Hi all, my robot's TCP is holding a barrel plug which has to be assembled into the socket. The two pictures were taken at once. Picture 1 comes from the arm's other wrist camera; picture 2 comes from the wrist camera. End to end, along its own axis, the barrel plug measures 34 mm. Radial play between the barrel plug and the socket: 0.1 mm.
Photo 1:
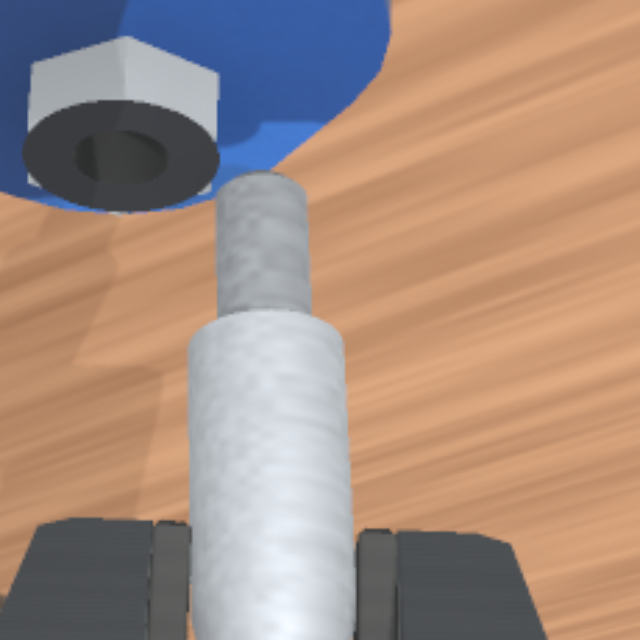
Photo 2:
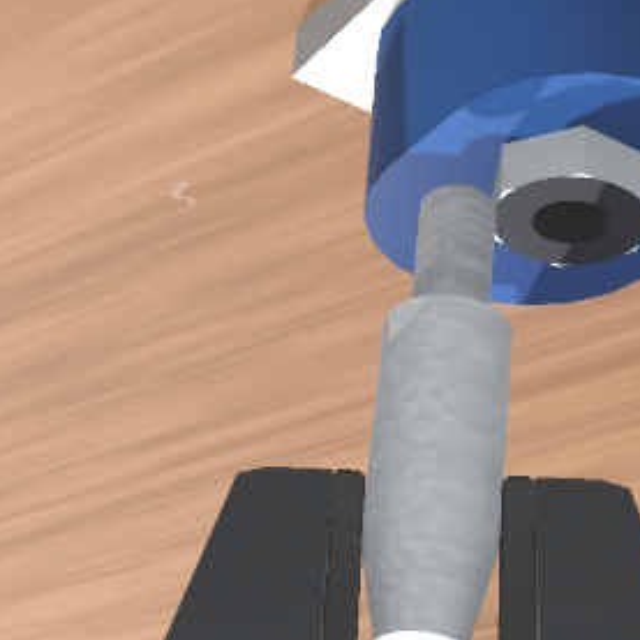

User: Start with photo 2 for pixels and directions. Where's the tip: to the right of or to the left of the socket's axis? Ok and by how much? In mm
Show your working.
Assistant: Tip at (459, 198), socket at (570, 221)
Gap along the axis ≈ 0.2 mm
Pushed straight in, it lands at (459, 196)
Its miss has a component of 111.7 px to the left
Scale that way ≈ 13.72 px/mm
Offset = 111.7 / 13.72 = 8.1 mm
=> 8.1 mm left
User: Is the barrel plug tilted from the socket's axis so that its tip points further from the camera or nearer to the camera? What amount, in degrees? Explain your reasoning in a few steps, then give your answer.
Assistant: If it were straight, the barrel plug would be seen about 56° from end-on
It's seen about 55° from end-on
Its back end leans 56 - 55 = 1° nearer to the camera, so its tip points further from the camera
=> 1 deg further
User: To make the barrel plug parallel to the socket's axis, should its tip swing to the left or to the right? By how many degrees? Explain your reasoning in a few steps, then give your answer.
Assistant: Tip at (459, 198)
30 mm back along its center line: (425, 587)
If it were straight, that would be at (441, 590)
The difference has a component of 15.9 px to the left
At about 15.82 px/mm, that's 15.9 / 15.82 = 1.0 mm
Its back end leans asin(1.0 / 30) = 2° that way, so its tip points to the right
=> 2 deg left
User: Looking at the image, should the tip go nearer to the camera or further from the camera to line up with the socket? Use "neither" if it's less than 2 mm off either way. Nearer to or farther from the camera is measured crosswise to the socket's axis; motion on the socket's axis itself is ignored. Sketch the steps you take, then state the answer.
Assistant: Photo 2: tip at (459, 198), socket at (570, 221)
Photo 1: tip at (260, 187), socket at (121, 157)
Let g be the gap along the axis, d the offset away from photo 2's camera, and s the offset to the right in photo 2
s ≈ -8.1 mm
In photo 2 it looks -1.6 mm out along the axis: 0.83 g + 0.55 d + 0.02 s = -1.6
In photo 1 it looks 1.4 mm out along the axis: 0.82 g - 0.56 d + 0.06 s = 1.4
Solving: g = 0.3 mm, d = -3.0 mm
=> further
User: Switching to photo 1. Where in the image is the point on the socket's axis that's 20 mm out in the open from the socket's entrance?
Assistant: (105, 463)
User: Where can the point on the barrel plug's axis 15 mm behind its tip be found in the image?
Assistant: (267, 411)
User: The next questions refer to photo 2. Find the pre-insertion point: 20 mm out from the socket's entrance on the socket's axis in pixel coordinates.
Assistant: (569, 468)
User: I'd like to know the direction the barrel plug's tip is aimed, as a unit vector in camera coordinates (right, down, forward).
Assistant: [0.08, -0.81, 0.58]
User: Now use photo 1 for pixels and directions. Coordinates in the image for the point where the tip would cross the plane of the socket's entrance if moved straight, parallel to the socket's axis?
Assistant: (260, 184)
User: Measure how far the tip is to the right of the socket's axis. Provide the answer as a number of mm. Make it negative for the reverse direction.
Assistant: 8.3
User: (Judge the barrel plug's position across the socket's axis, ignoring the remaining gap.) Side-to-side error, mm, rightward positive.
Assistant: 8.3 mm
